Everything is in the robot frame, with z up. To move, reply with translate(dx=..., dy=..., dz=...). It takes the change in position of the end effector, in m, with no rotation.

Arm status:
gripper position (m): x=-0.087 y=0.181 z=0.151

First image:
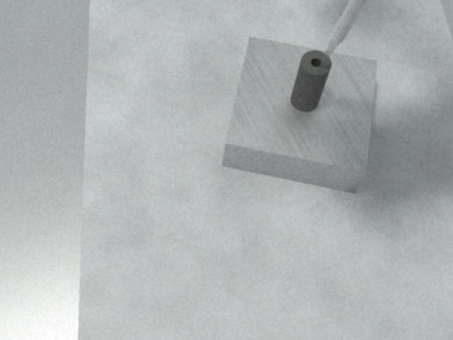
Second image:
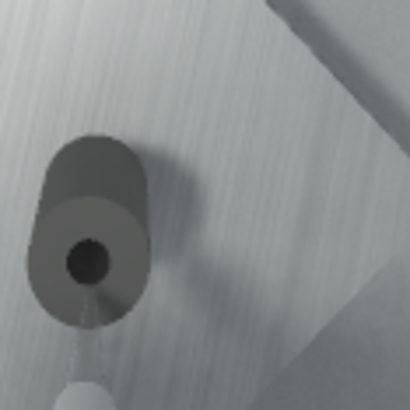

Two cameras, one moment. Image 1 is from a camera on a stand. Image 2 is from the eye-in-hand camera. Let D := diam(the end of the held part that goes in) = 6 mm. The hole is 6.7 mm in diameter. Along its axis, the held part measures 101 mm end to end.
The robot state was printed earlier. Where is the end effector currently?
x=-0.087 y=0.181 z=0.151
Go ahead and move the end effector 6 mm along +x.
translate(dx=0.006, dy=0.000, dz=0.000)
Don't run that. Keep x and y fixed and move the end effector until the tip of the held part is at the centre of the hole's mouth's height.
translate(dx=0.000, dy=0.000, dz=-0.001)
